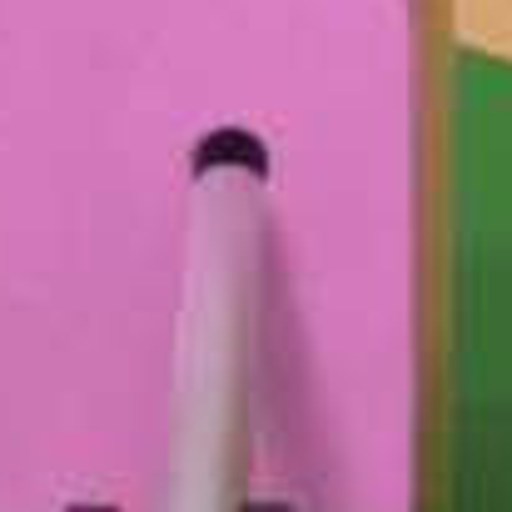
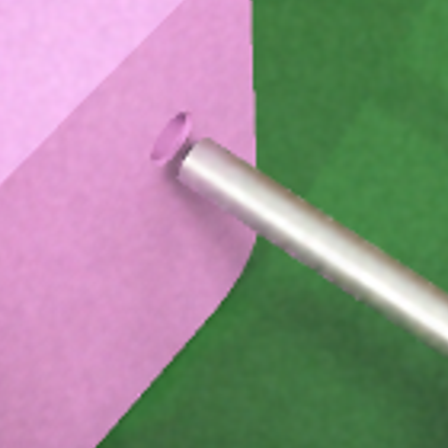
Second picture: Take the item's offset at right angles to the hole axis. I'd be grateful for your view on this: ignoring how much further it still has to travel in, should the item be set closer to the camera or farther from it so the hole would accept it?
closer
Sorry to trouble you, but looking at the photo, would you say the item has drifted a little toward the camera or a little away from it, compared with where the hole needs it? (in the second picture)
away
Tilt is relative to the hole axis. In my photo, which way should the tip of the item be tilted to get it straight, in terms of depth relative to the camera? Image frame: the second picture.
Away from the camera
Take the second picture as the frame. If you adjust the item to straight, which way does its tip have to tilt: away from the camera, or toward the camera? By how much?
Away from the camera, 5 degrees
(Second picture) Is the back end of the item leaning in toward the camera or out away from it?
away
